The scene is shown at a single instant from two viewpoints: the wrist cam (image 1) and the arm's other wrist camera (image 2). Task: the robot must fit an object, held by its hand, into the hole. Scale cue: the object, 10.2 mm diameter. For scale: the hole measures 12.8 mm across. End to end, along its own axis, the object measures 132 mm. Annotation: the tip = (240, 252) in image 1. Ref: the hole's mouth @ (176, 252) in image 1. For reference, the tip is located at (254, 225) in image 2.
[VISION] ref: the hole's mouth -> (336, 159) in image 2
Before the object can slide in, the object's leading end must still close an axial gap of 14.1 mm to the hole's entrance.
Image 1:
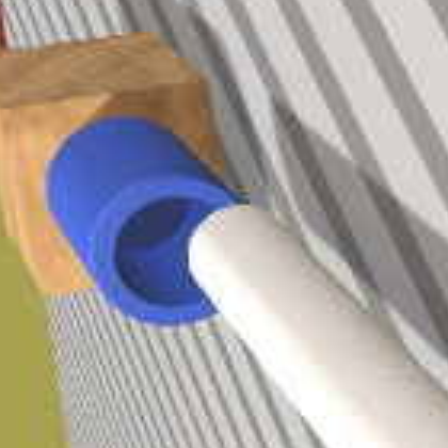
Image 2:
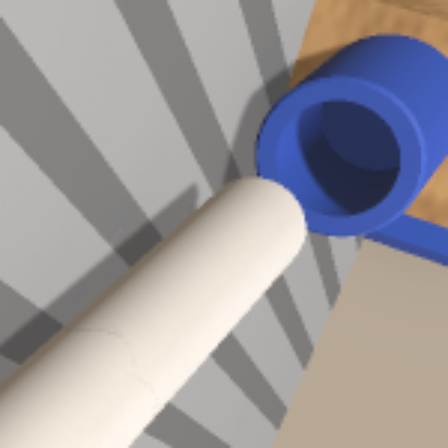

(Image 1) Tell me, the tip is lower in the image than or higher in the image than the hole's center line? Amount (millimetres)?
Higher, 4.3 mm
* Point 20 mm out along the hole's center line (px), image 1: (231, 321)
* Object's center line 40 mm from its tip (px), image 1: (389, 422)
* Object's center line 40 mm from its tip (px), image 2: (104, 375)
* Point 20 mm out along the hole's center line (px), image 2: (283, 214)
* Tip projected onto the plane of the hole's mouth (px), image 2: (293, 186)
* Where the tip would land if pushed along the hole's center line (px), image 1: (200, 208)
